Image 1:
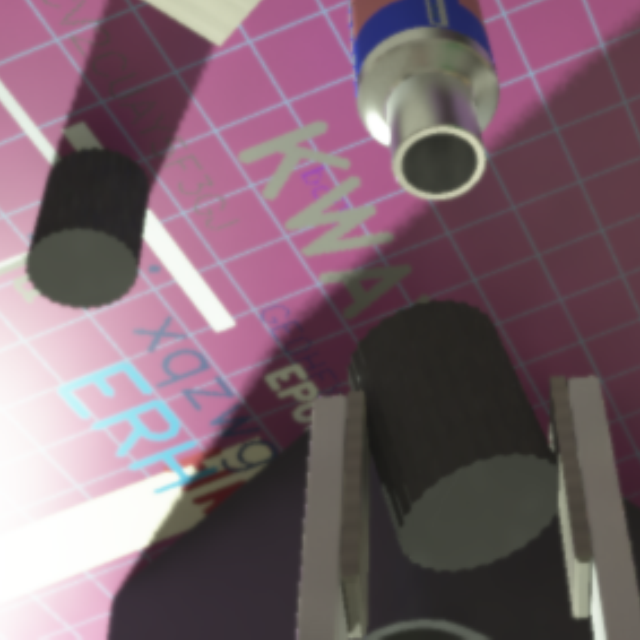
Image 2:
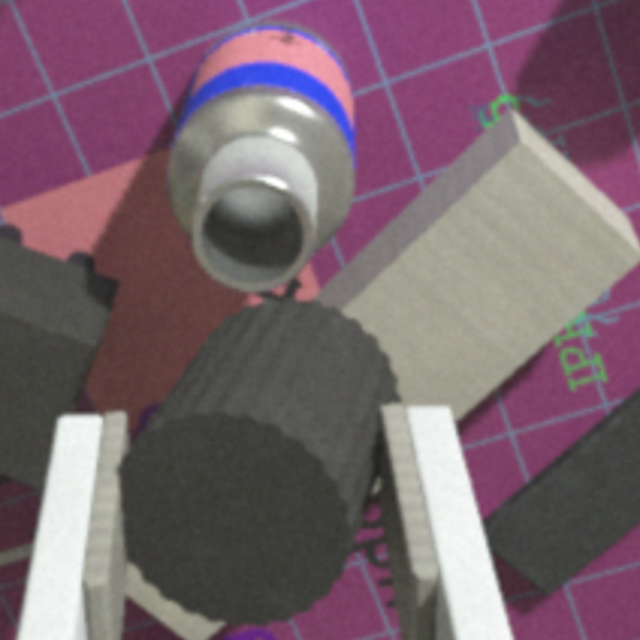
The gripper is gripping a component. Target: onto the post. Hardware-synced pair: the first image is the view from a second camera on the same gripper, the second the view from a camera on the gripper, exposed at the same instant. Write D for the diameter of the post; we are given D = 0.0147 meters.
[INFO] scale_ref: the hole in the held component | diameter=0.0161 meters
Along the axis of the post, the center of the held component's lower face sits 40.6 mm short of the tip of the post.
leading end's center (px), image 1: (423, 356)
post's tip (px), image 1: (439, 163)
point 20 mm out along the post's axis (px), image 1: (453, 247)
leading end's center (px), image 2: (295, 395)
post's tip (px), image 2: (252, 236)
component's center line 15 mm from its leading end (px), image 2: (258, 466)
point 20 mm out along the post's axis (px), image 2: (242, 305)
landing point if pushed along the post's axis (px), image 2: (304, 237)
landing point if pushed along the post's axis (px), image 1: (400, 167)
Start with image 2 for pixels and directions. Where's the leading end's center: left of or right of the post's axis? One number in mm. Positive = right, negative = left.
+6.1
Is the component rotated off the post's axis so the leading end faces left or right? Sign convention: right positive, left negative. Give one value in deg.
+11
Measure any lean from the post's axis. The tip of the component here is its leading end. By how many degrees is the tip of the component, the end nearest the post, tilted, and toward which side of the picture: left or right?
11° to the right
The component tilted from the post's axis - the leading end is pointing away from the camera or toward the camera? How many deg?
1° away
